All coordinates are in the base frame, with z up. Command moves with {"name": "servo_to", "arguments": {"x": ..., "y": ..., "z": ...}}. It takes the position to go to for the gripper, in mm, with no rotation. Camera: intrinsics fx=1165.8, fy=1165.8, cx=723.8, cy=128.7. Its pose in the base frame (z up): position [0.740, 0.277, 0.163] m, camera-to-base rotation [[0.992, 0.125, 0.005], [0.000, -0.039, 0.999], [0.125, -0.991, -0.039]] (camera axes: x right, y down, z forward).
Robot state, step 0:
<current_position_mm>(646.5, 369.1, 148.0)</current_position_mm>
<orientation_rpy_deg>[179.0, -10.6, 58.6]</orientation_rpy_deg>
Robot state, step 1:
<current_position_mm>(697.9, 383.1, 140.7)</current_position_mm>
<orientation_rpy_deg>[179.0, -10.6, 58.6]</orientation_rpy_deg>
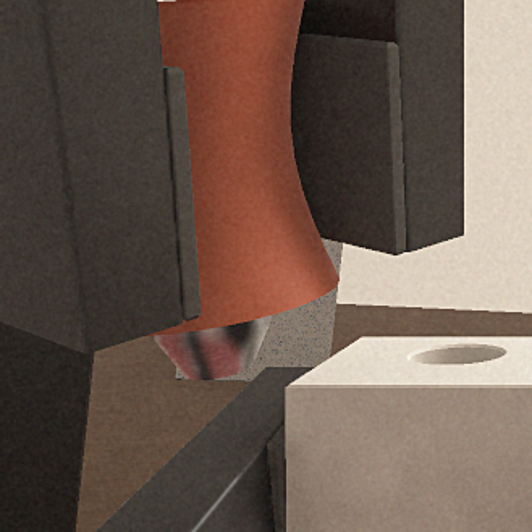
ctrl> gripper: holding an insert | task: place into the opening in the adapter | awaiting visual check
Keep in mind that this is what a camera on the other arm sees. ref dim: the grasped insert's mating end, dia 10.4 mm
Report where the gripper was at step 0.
(646.5, 369.1, 148.0)
